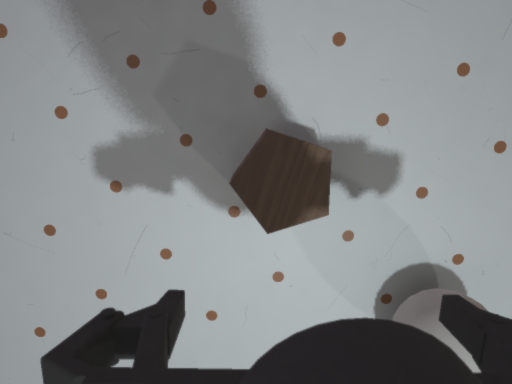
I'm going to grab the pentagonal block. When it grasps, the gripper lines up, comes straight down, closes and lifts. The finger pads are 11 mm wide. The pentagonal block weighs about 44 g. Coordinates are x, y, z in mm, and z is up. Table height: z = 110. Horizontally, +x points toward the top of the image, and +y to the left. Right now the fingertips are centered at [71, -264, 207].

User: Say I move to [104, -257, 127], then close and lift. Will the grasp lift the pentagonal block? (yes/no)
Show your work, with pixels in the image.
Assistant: Open fingertips: [197, 182] and [361, 185]
Their height above the table: 17 mm
Way in: clear.
The fingers overlap it by 15 mm from their tips.
Width at the pads: 55 mm
Once gripped, the pads press on it head-on.
Weight: about 44 g
Center of mass: [282, 178], 4 mm horizontally from the middle of where it's gripped
The pads can hold that.
Answer: yes

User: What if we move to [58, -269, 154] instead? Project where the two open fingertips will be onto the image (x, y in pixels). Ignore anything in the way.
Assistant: [215, 273] and [394, 276]
